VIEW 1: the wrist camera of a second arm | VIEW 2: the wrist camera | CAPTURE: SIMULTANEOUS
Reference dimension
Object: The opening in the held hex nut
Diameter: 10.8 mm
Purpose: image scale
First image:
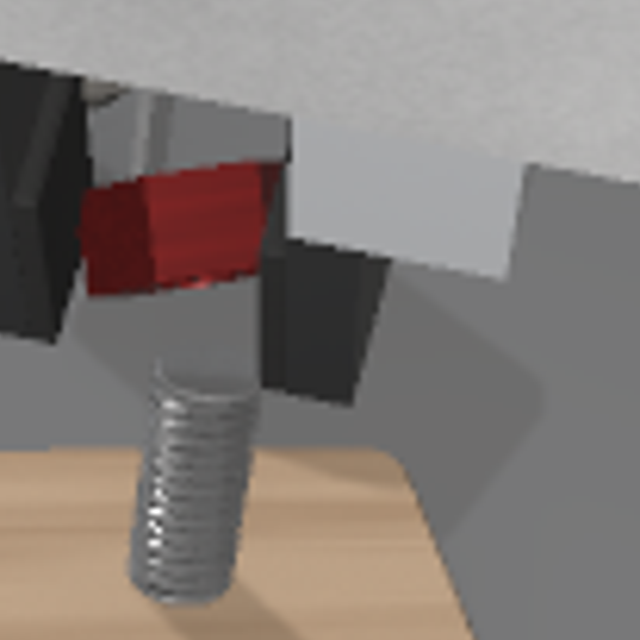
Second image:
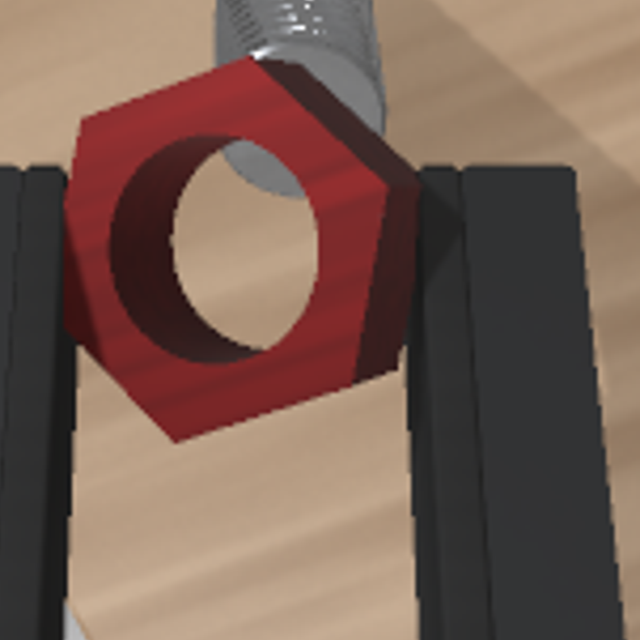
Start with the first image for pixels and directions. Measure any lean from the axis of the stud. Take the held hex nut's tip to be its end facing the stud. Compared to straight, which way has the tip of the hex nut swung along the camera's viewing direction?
Toward the camera
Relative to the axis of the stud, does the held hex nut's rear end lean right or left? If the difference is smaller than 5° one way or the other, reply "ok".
Left
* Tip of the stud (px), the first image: (209, 368)
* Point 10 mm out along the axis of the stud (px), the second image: (305, 212)
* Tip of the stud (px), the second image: (300, 122)
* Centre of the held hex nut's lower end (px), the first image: (195, 283)
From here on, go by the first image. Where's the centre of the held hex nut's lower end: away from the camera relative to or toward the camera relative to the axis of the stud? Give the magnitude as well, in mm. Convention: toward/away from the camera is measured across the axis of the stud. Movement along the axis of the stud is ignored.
2 mm toward
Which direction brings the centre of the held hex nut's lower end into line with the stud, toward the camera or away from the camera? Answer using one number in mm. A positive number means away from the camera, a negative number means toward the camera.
+2
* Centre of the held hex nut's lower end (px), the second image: (269, 241)
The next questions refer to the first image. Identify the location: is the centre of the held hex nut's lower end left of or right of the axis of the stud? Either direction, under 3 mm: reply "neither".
neither
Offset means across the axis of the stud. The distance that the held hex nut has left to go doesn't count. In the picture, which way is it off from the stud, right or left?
left
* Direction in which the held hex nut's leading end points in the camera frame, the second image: [0.34, 0.16, 0.93]
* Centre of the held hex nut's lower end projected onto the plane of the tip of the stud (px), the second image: (267, 161)
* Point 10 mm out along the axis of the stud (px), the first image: (225, 260)
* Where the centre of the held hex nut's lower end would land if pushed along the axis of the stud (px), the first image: (182, 377)
